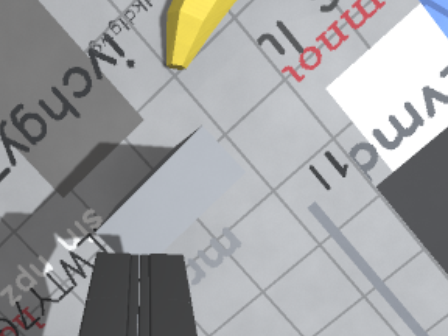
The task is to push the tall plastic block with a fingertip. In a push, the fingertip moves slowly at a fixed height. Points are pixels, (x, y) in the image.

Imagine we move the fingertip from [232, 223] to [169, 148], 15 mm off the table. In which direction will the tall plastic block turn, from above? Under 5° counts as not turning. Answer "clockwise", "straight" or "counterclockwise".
counterclockwise
